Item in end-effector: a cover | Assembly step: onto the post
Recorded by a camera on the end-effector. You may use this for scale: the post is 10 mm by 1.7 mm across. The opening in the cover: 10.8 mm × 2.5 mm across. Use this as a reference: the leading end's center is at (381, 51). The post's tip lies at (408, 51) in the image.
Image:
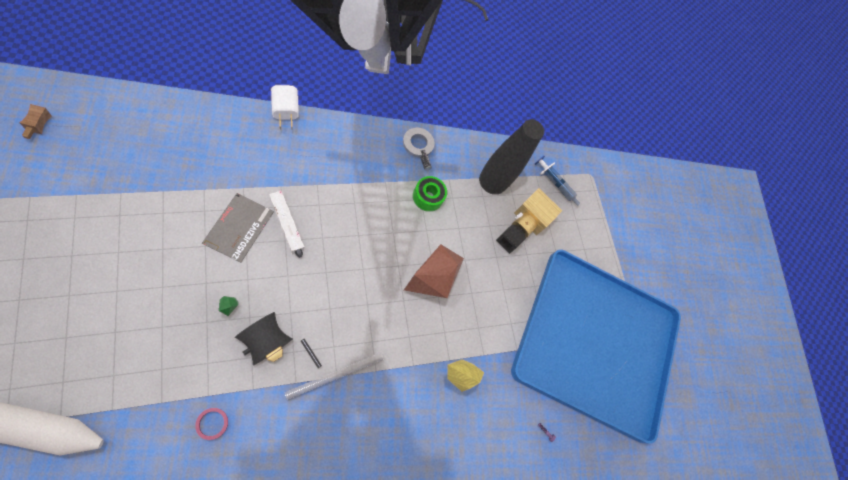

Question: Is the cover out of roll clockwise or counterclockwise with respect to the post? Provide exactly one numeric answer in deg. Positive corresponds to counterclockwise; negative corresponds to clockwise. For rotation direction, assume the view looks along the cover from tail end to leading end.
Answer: -6
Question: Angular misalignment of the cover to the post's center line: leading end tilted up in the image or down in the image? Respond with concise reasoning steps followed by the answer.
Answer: Leading end at (381, 51)
50 mm back along its center line: (370, 32)
If it were straight, that would be at (370, 56)
The difference has a component of 23.9 px up in the image
At about 3.87 px/mm, that's 23.9 / 3.87 = 6.2 mm
Its tail end leans asin(6.2 / 50) = 7° that way, so its leading end points down in the image
Answer: Down
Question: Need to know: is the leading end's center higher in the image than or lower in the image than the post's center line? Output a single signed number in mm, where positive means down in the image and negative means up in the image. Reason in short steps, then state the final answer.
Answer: Leading end at (381, 51), post at (408, 51)
Gap along the axis ≈ 3.2 mm
Pushed straight on, it lands at (381, 50)
Its miss has a component of 0.9 px up in the image
Scale that way ≈ 2.82 px/mm
Offset = 0.9 / 2.82 = 0.3 mm
Answer: -0.3
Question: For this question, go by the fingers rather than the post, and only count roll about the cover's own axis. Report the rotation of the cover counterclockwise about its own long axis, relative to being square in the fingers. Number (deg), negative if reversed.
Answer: -6
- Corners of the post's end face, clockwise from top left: (407, 38), (410, 38), (410, 65), (406, 64)
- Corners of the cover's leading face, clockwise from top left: (373, 27), (393, 30), (388, 74), (369, 71)
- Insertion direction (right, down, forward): [-0.02, -0.38, 0.92]
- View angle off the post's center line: 2°
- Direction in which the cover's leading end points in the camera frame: [-0.02, -0.27, 0.96]
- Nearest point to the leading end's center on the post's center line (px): (408, 51)
